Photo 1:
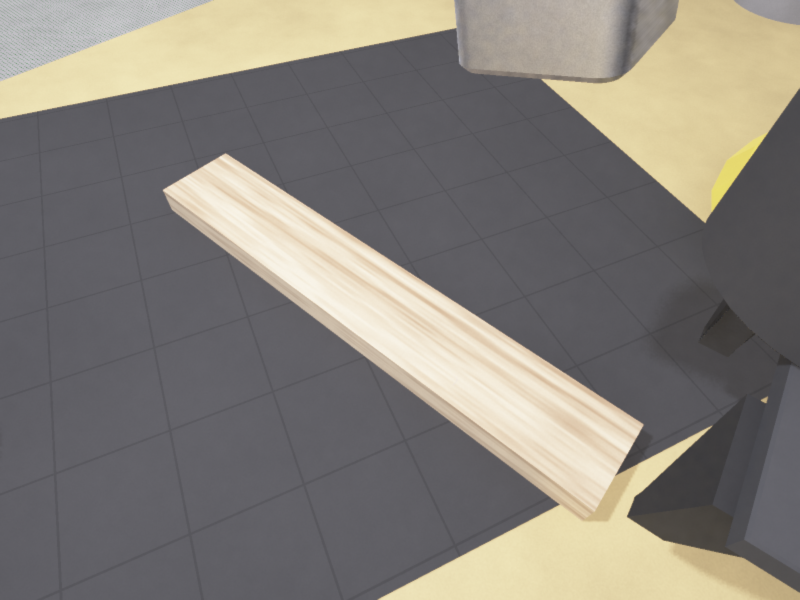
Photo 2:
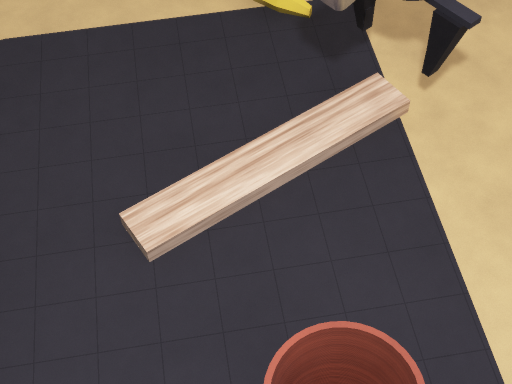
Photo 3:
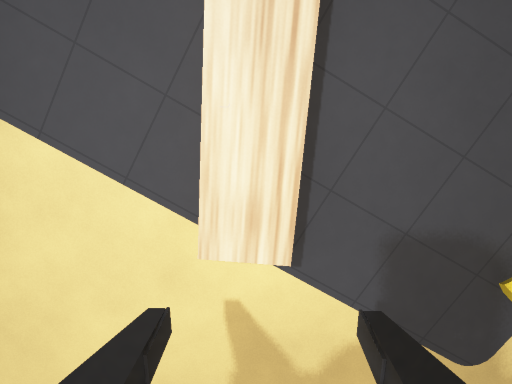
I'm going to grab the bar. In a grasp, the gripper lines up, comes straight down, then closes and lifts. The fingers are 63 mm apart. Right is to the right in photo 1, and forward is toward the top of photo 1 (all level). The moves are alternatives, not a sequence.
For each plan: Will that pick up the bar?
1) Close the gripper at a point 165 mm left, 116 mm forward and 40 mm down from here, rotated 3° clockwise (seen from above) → Yes
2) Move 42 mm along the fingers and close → No
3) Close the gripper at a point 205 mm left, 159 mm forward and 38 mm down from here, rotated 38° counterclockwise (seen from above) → No
